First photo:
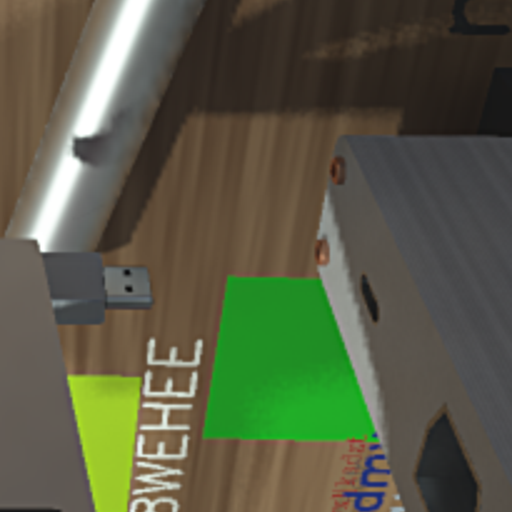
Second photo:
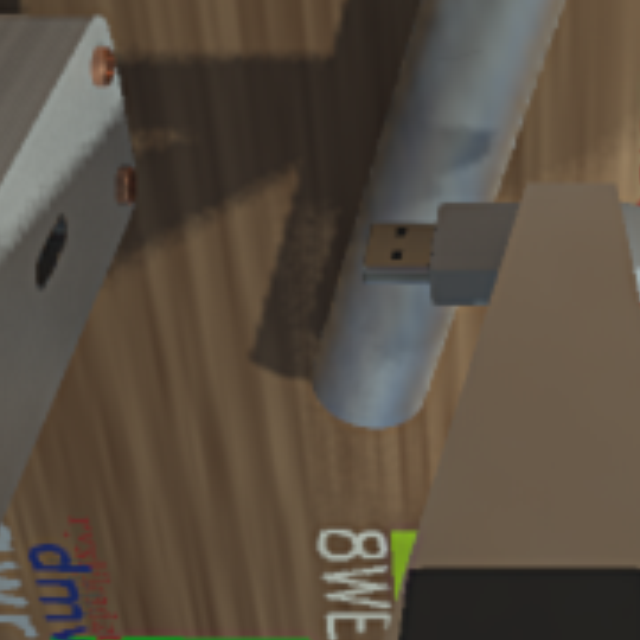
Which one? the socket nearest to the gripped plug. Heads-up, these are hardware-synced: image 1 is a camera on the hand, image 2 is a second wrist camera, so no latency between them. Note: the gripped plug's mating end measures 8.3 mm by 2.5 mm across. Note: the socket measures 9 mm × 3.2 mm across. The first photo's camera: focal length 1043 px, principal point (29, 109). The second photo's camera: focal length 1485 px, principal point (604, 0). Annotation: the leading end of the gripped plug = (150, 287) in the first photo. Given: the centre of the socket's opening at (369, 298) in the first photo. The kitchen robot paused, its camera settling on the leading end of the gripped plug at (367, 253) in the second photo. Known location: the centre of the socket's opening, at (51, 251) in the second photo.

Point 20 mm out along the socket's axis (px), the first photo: (233, 296)
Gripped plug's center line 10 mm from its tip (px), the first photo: (82, 287)
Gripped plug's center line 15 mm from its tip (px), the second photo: (512, 253)
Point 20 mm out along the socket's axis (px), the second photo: (247, 252)
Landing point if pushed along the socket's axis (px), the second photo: (55, 252)
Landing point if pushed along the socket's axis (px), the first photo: (368, 290)

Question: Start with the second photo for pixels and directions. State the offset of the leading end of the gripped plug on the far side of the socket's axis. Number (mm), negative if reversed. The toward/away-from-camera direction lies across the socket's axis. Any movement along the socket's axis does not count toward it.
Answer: 1

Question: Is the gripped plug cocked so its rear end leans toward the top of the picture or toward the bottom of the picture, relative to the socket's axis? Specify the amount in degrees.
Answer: 0°

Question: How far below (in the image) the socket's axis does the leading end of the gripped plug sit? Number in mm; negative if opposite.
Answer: 0

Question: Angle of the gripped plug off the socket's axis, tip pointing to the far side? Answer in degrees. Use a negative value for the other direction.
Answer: 1
